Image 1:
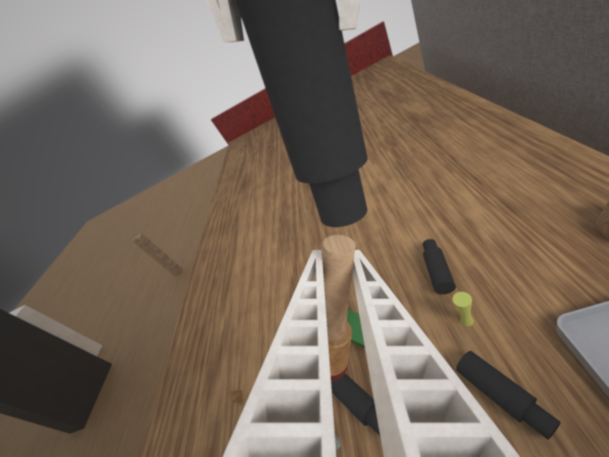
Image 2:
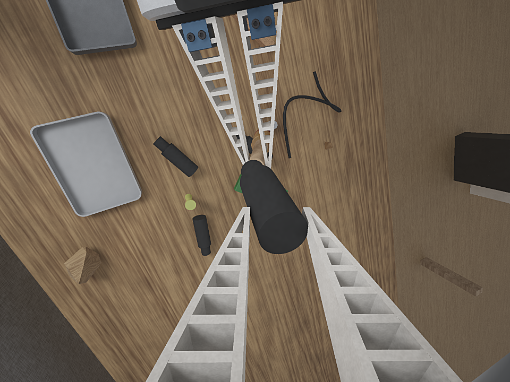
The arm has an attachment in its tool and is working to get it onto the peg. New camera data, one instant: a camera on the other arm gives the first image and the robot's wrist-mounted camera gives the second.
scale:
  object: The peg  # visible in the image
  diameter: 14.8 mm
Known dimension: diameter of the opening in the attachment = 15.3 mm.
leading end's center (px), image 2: (252, 170)
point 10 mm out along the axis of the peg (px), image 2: (254, 170)
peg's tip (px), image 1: (339, 244)
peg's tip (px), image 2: (256, 166)
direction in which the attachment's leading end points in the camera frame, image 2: [-0.22, -0.47, 0.86]
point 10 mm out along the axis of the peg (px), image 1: (340, 225)

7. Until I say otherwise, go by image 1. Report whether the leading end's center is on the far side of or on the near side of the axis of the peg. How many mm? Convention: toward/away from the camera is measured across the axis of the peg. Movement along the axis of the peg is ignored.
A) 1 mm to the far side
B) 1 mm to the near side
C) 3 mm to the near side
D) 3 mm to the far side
C

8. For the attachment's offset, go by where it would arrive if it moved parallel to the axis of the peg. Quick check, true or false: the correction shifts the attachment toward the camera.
False
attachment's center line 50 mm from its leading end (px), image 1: (308, 84)
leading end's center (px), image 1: (343, 214)

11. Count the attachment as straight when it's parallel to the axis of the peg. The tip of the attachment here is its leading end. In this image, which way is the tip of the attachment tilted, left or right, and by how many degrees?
Right, 17 degrees

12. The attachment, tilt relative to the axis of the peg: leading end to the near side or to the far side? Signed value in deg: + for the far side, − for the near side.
-1
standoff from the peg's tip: 18 mm
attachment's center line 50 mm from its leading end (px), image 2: (267, 200)
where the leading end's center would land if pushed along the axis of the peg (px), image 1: (340, 248)

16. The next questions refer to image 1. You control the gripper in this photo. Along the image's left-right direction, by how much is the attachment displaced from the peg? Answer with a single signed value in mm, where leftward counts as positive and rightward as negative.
-1 mm
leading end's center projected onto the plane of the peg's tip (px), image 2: (254, 162)

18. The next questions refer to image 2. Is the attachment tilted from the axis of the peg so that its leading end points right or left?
left

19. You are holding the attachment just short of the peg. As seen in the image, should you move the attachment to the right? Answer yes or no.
Yes
